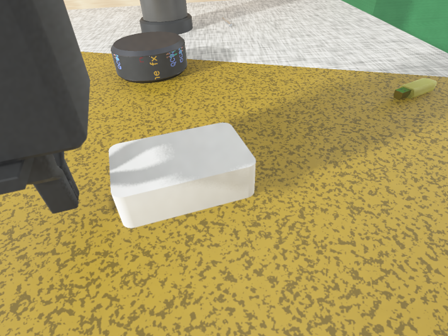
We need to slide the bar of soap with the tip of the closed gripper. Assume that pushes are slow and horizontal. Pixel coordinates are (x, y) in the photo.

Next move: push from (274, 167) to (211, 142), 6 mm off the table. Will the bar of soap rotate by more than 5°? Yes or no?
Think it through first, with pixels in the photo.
In the photo, it goes mostly left.
The center of mass is at (181, 169). Projected to the push's height, it's at (182, 177).
The push's line passes above the center of mass.
Pushing left, above the center of mass, turns it counterclockwise.
Answer: Yes
